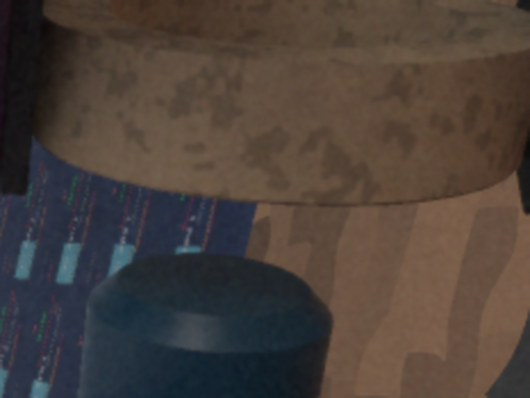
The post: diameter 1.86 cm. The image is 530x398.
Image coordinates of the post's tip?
(212, 283)
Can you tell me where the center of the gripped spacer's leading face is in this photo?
(266, 139)
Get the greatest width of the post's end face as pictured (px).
194
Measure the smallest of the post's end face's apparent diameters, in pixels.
62
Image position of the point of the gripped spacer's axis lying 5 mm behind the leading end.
(276, 73)
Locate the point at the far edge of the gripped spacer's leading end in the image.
(271, 88)
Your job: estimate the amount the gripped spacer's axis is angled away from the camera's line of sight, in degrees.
76
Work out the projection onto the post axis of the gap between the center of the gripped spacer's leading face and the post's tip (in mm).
9
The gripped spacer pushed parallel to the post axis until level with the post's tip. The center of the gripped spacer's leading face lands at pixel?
(249, 249)
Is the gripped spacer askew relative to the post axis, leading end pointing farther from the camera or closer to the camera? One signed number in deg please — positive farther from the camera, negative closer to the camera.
0
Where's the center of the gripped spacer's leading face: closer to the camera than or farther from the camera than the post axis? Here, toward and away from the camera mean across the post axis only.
farther
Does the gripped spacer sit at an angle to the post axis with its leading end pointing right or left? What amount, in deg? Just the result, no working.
0°
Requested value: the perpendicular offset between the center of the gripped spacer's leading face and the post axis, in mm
9
